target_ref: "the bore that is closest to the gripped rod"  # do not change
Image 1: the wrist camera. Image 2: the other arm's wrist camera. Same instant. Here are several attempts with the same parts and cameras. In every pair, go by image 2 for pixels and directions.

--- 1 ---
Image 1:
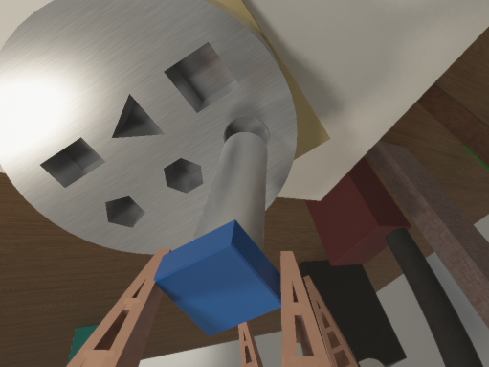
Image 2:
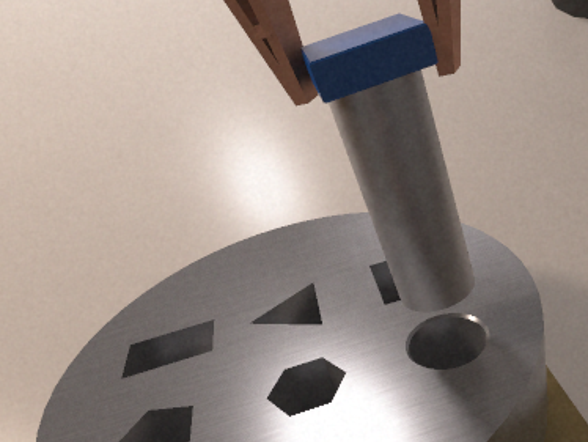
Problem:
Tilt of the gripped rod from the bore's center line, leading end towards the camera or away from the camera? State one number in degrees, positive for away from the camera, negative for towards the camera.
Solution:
-2
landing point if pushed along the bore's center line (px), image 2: [446, 335]

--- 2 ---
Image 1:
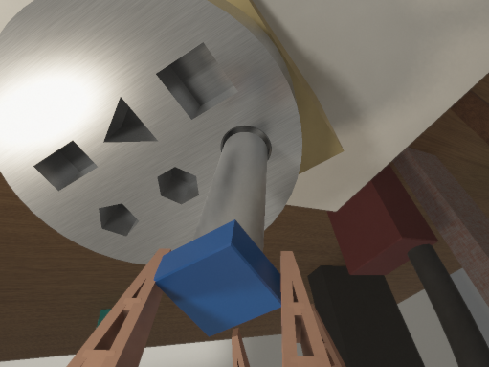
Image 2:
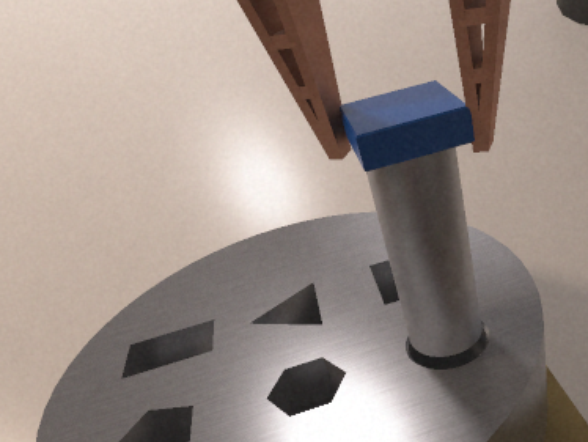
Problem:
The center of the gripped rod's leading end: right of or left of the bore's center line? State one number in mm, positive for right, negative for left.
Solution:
0.0
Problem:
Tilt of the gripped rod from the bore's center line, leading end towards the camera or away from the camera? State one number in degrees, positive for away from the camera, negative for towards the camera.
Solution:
0
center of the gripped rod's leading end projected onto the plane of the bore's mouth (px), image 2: [447, 339]

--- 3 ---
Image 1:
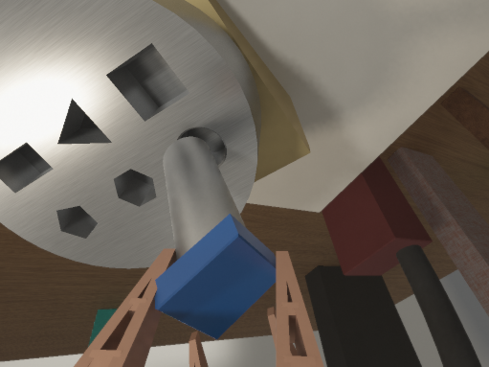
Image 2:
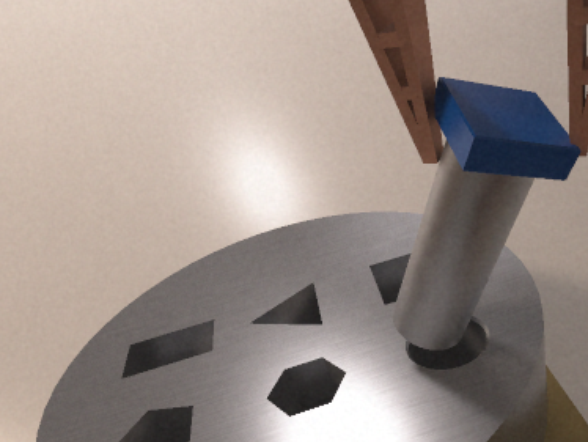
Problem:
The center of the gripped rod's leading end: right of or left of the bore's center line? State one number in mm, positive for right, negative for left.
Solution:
-5.2
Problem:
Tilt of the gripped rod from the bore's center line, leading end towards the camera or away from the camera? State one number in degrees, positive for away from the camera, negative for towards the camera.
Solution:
11
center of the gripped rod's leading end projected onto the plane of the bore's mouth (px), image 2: [432, 338]
